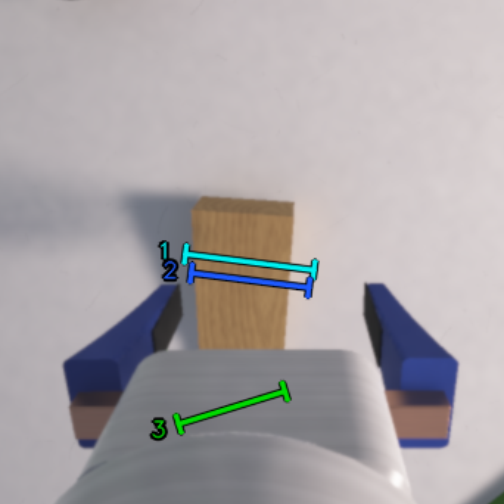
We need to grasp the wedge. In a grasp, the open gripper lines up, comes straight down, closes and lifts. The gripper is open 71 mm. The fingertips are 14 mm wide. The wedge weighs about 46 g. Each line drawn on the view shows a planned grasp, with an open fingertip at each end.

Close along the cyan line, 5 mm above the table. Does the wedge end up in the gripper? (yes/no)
yes
